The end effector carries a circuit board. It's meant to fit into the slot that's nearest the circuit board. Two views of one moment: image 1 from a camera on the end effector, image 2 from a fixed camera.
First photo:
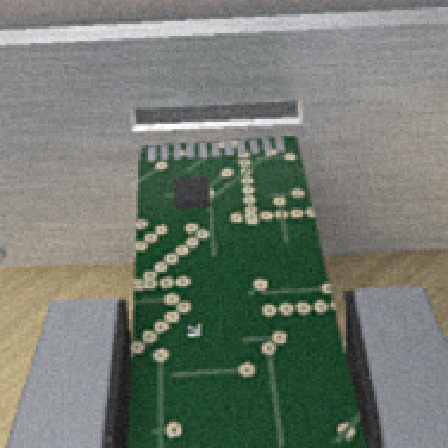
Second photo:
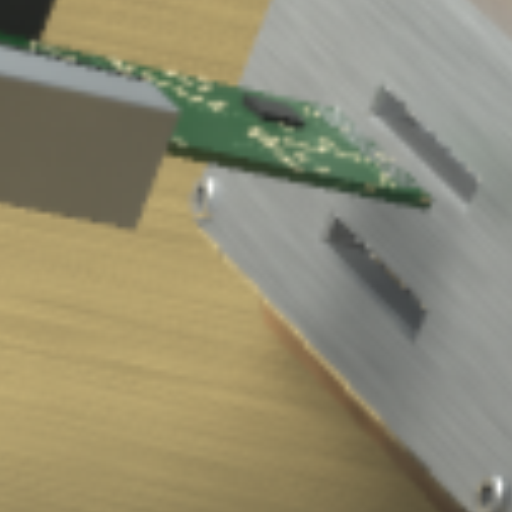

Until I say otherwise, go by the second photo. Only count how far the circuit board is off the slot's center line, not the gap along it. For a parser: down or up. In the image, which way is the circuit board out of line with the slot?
down
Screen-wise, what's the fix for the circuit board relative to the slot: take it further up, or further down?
Take it further up on the screen.
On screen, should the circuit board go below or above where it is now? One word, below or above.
above
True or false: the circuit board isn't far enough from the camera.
False
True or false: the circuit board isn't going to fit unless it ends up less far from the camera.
True
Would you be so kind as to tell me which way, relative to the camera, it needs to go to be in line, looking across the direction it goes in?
Toward the camera
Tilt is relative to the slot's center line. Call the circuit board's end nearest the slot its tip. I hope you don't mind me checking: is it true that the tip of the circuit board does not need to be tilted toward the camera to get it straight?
No
